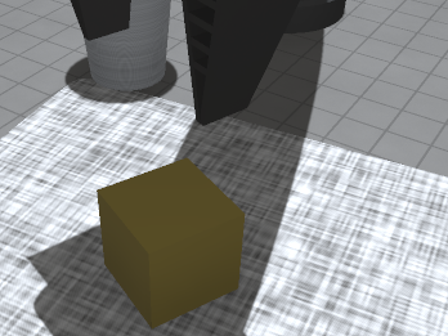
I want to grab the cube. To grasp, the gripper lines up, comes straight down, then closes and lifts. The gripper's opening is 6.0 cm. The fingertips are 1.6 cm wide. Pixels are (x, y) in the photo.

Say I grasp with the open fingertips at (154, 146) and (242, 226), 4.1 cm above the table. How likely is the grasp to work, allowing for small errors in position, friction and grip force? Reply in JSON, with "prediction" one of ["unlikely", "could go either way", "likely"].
{"prediction": "could go either way"}
